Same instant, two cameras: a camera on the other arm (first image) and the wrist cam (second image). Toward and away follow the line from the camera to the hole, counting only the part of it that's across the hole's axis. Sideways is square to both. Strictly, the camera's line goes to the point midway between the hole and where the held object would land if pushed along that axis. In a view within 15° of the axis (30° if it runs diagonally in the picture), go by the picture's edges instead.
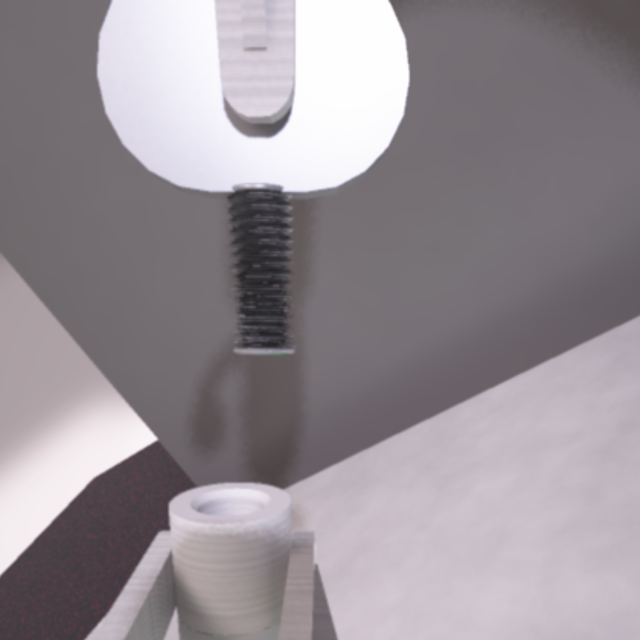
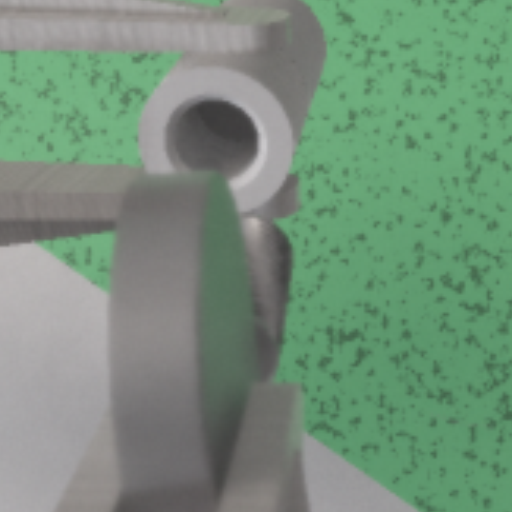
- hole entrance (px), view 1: x=231, y=501
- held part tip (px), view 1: x=264, y=352
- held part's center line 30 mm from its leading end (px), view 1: x=258, y=145
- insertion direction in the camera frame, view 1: [0.00, 0.96, 0.27]
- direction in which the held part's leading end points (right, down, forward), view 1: [0.01, 0.98, 0.22]
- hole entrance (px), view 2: x=215, y=143
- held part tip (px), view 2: x=248, y=254
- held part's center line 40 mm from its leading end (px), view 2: x=201, y=453
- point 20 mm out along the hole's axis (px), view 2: x=184, y=201
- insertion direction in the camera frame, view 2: [-0.02, -0.39, 0.92]
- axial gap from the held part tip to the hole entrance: 22.3 mm
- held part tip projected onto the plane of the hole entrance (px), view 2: x=273, y=183
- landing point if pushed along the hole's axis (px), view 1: x=268, y=487
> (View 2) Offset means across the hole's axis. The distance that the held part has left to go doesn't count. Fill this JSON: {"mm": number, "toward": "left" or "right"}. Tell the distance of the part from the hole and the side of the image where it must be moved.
{"mm": 8.4, "toward": "left"}
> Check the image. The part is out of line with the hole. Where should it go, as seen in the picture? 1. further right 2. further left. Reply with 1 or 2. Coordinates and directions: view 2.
2
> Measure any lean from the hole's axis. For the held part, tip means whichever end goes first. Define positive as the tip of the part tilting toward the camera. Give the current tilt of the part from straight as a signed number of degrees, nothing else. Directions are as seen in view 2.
-2
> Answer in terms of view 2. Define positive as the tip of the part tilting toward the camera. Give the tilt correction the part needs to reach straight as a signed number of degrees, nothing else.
2
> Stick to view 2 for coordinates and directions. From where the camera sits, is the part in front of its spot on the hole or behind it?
behind
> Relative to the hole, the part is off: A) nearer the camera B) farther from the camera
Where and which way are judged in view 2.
B
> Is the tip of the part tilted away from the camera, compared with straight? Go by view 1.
No
